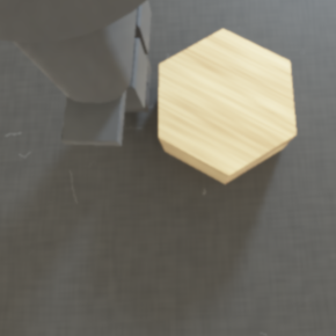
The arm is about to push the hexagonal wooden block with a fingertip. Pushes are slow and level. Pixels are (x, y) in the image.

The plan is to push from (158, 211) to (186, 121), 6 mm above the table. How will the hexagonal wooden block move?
It slides, and turns clockwise by about 30° (seen from above).
